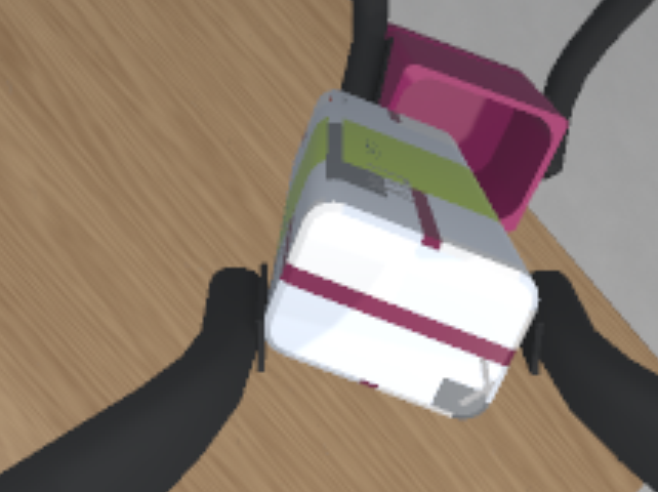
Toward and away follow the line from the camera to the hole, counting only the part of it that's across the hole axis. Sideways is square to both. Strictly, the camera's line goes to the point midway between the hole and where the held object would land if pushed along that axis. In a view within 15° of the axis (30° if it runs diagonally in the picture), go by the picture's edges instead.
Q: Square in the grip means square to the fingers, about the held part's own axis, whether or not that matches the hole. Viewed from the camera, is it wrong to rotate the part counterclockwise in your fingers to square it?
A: No
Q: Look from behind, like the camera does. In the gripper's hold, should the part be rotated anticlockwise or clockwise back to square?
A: It should be rotated anticlockwise by 20.6 degrees.
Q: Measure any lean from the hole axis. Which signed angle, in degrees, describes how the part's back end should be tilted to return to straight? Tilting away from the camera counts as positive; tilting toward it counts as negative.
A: +10.9°
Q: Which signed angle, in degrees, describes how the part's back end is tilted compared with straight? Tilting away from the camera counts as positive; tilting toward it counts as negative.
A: -10.9°
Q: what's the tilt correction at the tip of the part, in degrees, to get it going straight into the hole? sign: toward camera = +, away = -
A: +10.9°
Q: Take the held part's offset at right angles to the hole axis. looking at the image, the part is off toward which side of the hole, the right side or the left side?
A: the left side
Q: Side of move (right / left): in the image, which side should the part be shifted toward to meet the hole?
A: Right
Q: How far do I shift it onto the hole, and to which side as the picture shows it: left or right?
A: 17.6 mm to the right
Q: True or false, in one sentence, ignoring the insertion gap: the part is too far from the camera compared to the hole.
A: False, it is not too far from the camera.
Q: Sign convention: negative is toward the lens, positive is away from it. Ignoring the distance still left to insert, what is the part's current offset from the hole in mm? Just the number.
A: -9.9
